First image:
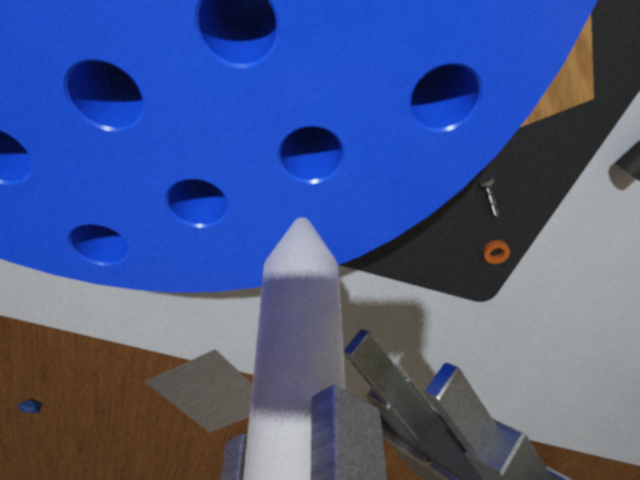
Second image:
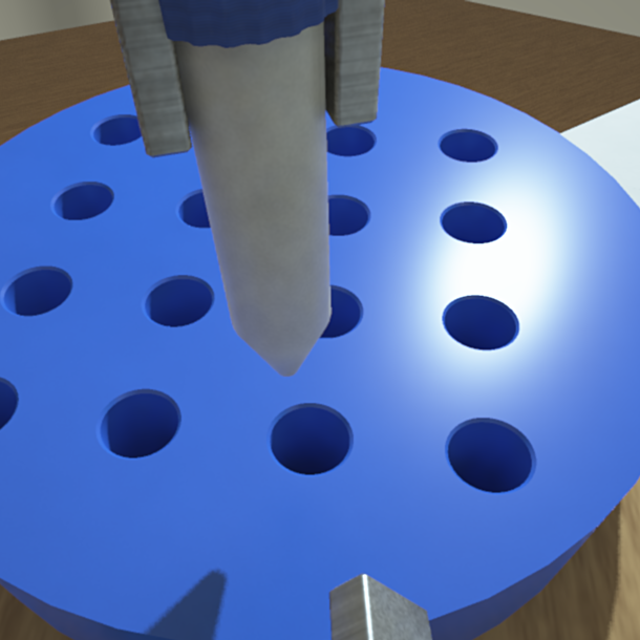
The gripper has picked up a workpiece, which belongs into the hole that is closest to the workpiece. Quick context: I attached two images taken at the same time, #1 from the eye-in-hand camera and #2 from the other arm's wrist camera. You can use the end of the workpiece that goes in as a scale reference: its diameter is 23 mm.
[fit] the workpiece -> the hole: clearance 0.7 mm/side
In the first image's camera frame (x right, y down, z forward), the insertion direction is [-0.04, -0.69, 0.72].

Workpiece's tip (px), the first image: [302, 223]
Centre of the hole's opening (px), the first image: [311, 156]
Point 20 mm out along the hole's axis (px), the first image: [313, 187]
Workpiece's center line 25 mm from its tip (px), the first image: [301, 281]
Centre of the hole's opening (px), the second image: [309, 438]
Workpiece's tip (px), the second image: [287, 367]
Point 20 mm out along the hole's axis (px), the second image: [309, 399]
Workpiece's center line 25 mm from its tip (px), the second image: [279, 298]
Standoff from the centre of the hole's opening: 35.1 mm
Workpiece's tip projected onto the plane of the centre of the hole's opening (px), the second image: [291, 441]
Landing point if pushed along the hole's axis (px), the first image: [300, 164]

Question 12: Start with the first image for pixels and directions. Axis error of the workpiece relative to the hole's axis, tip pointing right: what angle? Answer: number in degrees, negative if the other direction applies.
2

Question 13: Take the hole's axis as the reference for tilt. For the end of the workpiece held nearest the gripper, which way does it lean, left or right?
left

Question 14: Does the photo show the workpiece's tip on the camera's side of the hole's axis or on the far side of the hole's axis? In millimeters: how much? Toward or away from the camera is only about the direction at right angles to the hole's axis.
3.8 mm to the far side

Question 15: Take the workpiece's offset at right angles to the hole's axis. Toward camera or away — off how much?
3.8 mm away from the camera.

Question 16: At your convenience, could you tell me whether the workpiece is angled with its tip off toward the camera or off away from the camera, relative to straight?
Toward

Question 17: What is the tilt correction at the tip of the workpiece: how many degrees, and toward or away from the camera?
2° away from the camera

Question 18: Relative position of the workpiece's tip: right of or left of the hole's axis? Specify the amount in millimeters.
4.3 mm left

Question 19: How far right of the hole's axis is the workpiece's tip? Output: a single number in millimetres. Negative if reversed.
-4.3

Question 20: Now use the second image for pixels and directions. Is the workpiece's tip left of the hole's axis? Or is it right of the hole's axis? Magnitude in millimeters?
5.7 mm left

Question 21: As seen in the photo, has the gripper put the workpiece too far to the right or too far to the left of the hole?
It has put it too far to the left.

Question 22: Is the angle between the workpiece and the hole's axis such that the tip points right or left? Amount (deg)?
2° right

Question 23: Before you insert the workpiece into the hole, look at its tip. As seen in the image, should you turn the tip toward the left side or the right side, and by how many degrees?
The left side, 2 degrees

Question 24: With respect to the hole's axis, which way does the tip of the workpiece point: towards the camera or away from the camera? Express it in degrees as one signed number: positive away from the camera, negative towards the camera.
1
